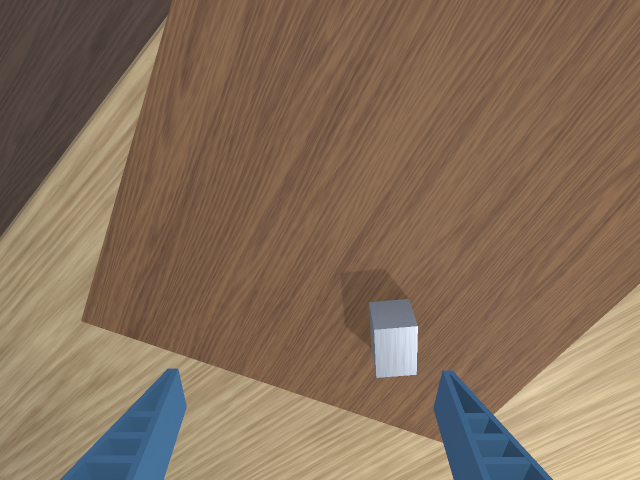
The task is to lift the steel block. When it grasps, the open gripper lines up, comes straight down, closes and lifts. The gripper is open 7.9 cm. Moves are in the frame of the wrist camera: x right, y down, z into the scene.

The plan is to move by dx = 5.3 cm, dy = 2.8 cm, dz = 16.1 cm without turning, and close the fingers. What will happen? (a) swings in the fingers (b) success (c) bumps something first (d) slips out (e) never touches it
b

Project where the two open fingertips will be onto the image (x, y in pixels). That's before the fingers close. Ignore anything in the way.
[334, 342] and [444, 343]

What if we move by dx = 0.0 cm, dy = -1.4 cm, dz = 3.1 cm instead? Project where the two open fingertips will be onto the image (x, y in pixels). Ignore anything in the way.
[210, 321] and [414, 323]
